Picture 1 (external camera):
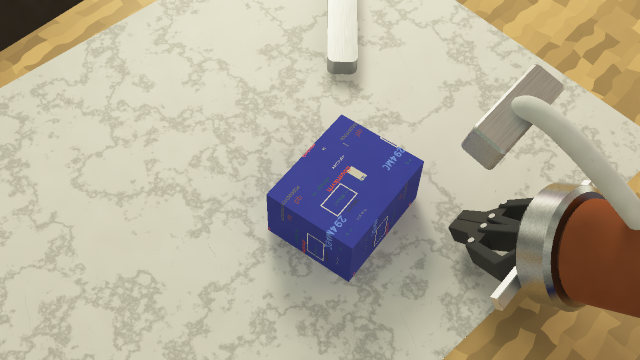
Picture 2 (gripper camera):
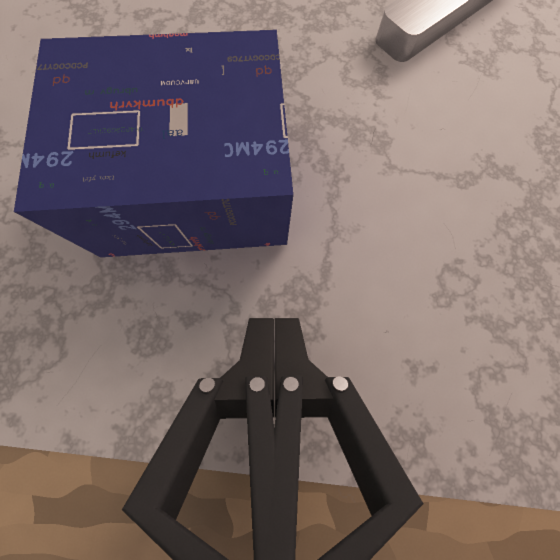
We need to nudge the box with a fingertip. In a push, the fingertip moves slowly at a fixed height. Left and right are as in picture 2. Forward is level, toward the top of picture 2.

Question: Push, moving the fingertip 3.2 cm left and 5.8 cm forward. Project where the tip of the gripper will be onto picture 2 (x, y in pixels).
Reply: [203, 198]

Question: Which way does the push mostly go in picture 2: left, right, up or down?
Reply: up

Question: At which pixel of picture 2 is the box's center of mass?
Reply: [179, 155]

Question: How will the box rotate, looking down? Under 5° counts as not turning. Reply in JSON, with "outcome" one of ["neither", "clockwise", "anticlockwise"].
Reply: {"outcome": "neither"}
